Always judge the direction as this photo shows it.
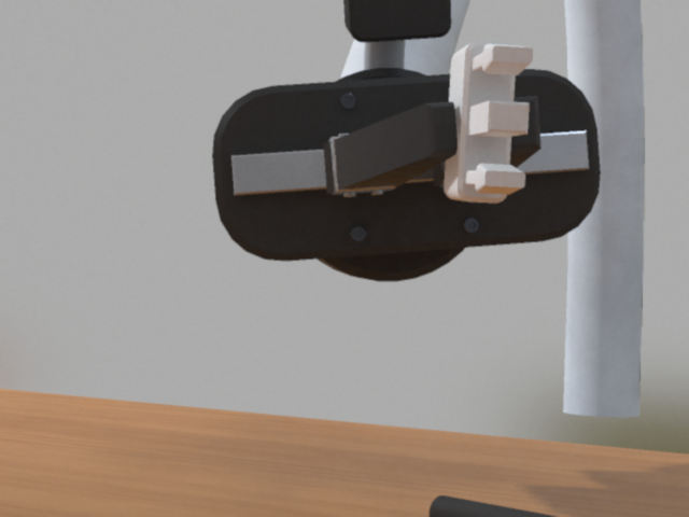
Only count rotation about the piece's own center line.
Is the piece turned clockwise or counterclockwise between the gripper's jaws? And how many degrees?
7° clockwise
